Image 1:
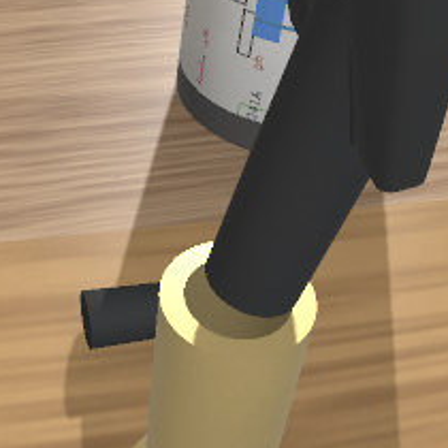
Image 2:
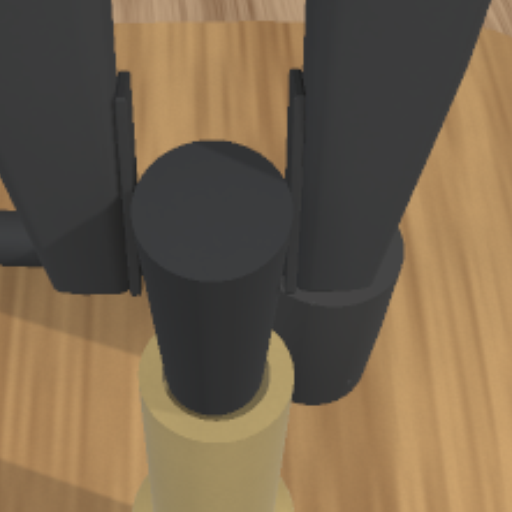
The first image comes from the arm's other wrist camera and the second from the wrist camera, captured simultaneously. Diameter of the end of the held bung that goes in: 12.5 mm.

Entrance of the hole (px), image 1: (238, 296)
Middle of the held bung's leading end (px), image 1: (252, 279)
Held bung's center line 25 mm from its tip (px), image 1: (334, 112)
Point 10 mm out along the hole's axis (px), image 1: (249, 237)
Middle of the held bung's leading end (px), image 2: (214, 368)
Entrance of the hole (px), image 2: (216, 373)
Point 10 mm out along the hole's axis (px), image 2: (217, 327)
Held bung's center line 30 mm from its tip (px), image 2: (212, 258)
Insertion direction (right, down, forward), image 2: [0.00, 0.49, 0.87]
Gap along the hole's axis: 3.1 mm
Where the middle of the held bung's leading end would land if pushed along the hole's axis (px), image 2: (214, 381)
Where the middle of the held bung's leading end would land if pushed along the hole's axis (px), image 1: (249, 297)
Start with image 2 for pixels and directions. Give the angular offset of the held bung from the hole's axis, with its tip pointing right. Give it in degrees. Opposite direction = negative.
+0.5
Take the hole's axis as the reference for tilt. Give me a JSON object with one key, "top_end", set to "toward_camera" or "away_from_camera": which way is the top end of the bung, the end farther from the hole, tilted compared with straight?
{"top_end": "toward_camera"}
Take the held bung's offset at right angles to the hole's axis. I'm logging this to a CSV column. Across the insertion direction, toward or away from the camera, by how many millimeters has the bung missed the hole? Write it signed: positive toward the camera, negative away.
1.2
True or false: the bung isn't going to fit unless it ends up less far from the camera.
False
